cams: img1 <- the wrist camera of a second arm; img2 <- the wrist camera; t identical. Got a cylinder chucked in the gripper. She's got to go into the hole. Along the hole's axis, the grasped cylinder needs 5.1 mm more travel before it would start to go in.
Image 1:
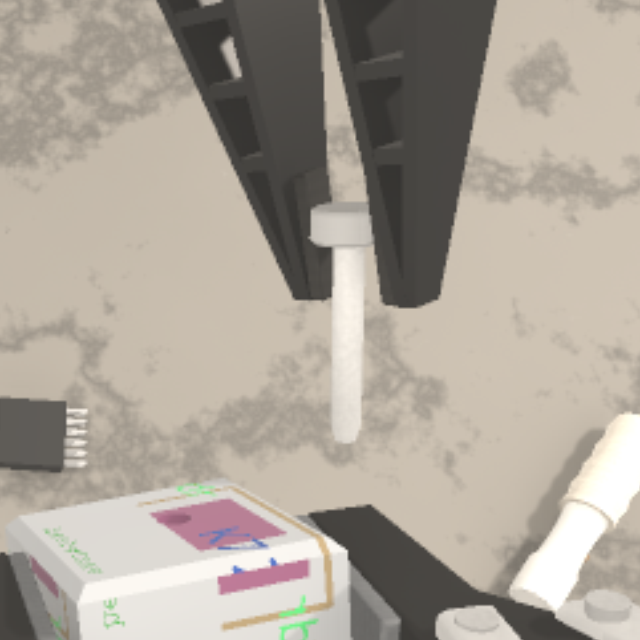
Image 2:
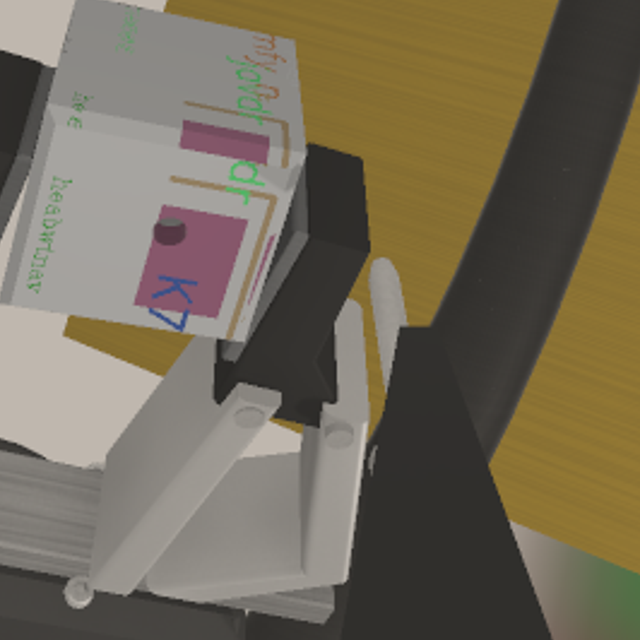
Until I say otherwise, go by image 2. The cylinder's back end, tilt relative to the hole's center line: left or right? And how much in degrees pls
0°
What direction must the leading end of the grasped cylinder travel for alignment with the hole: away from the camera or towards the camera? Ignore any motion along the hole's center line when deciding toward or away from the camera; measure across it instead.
towards
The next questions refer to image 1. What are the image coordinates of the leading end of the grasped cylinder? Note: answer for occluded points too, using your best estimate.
x=345, y=439
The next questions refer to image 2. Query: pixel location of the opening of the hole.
x=169, y=231
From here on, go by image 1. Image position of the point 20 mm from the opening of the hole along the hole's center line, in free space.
x=160, y=374
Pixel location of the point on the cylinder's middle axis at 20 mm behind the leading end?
x=348, y=301
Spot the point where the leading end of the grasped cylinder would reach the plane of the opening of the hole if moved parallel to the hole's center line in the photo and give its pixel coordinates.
x=347, y=474
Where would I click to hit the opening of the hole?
x=173, y=519
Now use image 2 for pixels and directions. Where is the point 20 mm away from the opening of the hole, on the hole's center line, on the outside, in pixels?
x=161, y=341
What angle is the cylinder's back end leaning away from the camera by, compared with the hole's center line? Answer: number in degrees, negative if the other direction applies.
+5
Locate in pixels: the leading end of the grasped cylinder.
x=381, y=265
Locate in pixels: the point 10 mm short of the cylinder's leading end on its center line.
x=391, y=324
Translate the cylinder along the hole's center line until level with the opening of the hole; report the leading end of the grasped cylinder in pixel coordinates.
x=376, y=240
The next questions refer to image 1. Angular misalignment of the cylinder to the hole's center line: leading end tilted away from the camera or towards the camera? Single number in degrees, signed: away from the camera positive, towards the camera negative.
+4
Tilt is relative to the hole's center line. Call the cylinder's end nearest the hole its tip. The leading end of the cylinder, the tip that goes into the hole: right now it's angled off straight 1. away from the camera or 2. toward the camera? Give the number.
1
